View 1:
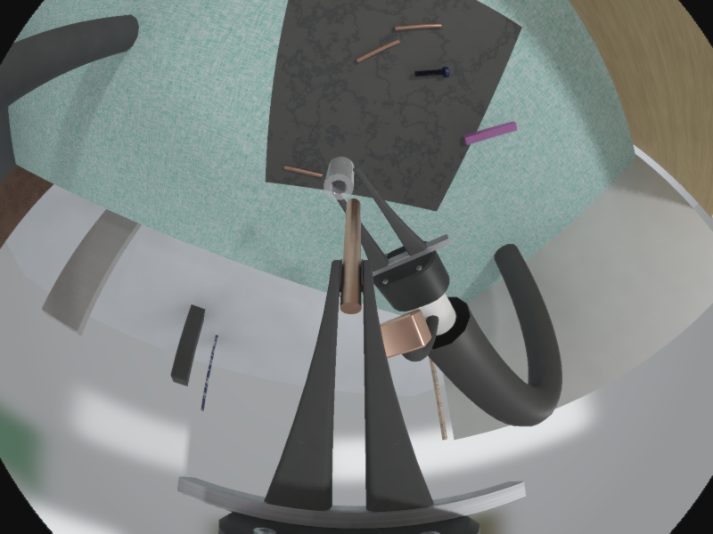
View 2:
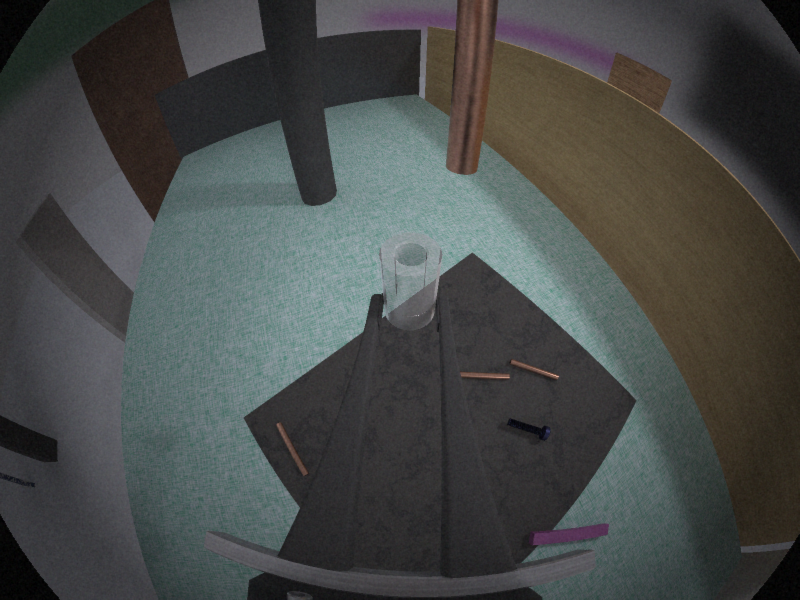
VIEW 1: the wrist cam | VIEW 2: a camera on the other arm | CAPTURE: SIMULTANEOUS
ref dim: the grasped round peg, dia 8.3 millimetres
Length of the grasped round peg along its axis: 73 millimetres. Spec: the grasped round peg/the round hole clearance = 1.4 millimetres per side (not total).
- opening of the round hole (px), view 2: (410, 252)
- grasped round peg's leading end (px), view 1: (353, 204)
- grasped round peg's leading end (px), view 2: (461, 167)
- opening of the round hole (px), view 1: (338, 187)
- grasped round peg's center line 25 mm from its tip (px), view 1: (352, 230)
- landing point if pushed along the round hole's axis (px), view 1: (354, 179)
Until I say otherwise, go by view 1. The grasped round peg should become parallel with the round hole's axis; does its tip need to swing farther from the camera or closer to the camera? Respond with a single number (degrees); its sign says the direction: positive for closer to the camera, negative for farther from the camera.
0.0
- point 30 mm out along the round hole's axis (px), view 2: (412, 173)
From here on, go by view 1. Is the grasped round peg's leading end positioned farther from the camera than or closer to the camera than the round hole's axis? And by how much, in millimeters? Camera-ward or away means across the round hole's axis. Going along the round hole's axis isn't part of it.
7 mm closer
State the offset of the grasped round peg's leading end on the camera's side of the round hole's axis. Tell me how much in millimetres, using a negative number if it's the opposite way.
7
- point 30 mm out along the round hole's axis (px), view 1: (335, 210)
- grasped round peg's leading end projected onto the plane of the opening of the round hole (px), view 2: (448, 256)
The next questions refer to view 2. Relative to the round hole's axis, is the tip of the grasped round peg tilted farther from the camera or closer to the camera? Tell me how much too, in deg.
0.0 deg
